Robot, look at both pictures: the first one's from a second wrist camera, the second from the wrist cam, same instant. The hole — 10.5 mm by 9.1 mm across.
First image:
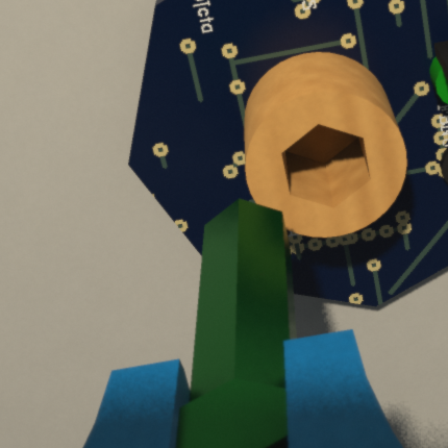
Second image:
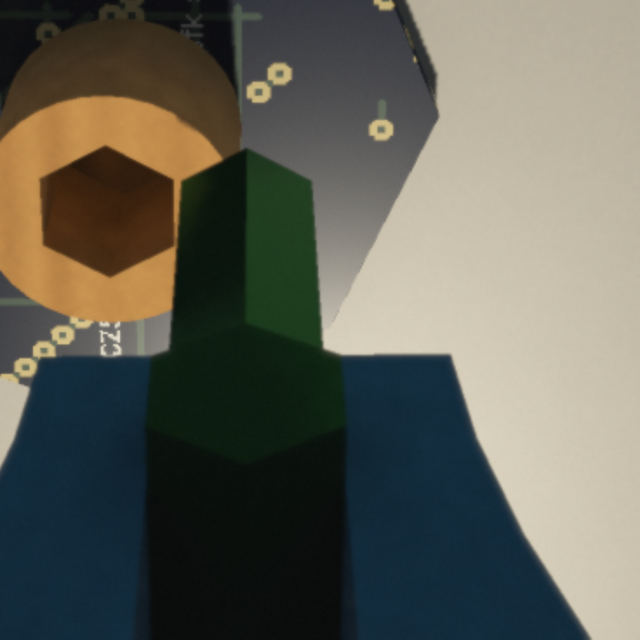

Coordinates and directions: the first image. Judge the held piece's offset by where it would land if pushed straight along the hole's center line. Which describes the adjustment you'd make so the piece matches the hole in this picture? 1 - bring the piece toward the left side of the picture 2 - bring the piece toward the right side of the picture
2

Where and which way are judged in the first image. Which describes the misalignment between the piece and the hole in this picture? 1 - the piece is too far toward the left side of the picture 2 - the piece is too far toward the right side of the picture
1

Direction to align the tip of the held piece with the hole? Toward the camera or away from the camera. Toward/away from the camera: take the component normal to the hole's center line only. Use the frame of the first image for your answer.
toward

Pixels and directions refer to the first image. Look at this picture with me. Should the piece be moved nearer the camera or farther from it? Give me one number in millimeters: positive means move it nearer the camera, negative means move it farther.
+4 mm

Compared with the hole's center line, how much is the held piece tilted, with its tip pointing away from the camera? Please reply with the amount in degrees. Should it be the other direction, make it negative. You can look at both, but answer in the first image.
0
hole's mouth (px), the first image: (326, 166)
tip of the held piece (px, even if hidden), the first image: (247, 235)
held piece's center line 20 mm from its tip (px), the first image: (247, 347)
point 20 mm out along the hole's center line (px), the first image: (344, 261)
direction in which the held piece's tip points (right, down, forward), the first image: [-0.03, -0.39, 0.92]
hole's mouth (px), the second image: (107, 212)
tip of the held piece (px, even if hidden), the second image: (246, 208)
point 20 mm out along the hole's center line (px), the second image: (75, 391)
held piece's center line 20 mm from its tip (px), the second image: (246, 401)
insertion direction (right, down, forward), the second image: [-0.01, -0.38, 0.92]
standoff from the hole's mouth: 5 mm
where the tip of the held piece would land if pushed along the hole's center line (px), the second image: (247, 167)
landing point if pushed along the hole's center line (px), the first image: (247, 210)
